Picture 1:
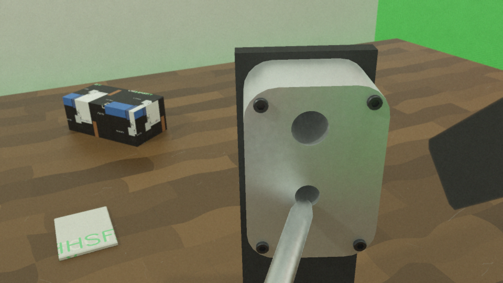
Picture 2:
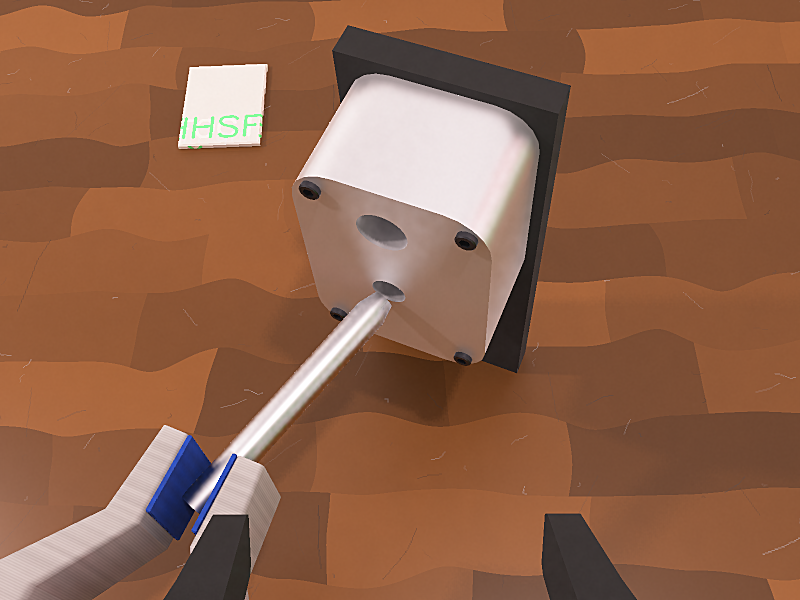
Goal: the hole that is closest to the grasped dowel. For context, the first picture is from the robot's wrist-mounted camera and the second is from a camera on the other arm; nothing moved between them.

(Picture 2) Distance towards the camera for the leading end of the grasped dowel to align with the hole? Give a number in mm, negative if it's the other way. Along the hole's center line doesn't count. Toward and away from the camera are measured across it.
+3.0
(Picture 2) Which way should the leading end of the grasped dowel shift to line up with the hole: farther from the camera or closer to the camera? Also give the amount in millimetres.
3.0 mm closer
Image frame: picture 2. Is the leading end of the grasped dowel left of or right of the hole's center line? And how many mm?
0.3 mm left
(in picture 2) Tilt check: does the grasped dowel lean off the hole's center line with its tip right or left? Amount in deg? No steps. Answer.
16° right
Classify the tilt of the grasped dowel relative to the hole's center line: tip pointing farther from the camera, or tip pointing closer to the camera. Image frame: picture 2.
Closer
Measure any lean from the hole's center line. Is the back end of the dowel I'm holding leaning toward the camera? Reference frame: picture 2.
No.
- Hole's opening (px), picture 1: [307, 196]
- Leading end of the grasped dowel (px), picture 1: [304, 204]
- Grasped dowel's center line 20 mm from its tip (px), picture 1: [290, 246]
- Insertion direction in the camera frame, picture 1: [-0.01, -0.44, 0.90]
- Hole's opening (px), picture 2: [388, 291]
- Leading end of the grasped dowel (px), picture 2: [383, 299]
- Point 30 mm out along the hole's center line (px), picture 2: [335, 398]
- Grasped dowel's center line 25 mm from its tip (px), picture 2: [314, 375]
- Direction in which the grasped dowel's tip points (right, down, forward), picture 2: [0.65, -0.72, 0.21]
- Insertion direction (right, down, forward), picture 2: [0.39, -0.81, 0.43]
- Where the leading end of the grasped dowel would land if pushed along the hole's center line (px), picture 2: [385, 295]
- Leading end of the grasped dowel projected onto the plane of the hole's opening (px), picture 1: [303, 203]
